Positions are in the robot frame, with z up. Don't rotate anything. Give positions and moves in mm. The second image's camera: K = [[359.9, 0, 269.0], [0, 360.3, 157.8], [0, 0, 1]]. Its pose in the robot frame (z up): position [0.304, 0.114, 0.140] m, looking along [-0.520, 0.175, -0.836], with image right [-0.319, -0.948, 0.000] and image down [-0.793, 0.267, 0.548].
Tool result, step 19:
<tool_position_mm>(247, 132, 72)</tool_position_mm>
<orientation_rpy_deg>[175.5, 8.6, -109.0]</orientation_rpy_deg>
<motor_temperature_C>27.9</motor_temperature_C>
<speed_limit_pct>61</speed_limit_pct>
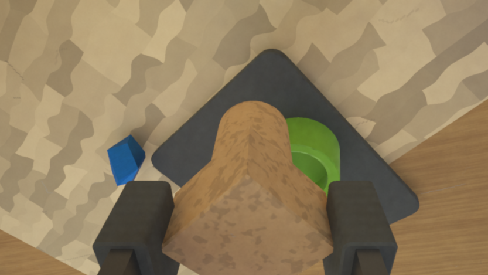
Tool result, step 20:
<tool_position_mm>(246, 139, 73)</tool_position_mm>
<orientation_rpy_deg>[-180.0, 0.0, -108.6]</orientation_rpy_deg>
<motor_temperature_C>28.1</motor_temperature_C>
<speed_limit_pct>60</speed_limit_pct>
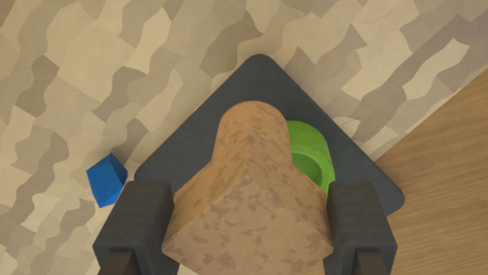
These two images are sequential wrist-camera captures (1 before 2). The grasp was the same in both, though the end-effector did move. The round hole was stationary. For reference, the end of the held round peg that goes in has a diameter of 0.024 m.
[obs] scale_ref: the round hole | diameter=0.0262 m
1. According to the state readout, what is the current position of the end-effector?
(246, 139, 73)

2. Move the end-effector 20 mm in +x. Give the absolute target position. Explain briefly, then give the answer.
Now at (246, 139, 73)
Move by (20, 0, 0)
x: 246 + 20 = 266
y: 139 + 0 = 139
z: 73 + 0 = 73
Final answer: (266, 139, 73)
